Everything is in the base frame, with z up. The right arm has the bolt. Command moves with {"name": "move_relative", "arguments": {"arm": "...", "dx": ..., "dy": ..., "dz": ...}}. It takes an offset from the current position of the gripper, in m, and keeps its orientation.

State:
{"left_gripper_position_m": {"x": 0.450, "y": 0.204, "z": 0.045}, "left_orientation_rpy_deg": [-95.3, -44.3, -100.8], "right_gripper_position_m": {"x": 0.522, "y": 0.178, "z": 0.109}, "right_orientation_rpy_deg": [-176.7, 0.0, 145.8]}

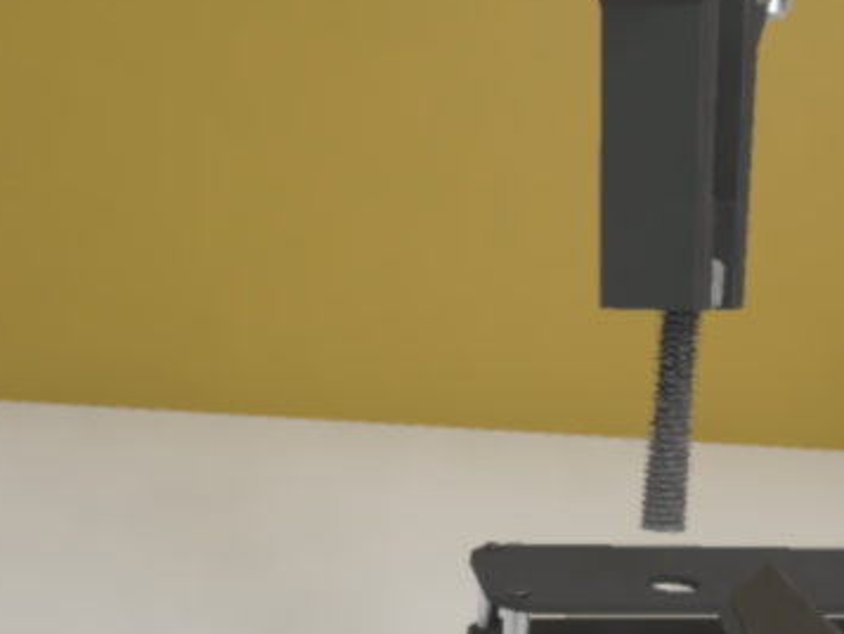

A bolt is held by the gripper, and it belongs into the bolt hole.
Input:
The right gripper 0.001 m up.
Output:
{"name": "move_relative", "arguments": {"arm": "right", "dx": 0.000, "dy": 0.000, "dz": 0.001}}
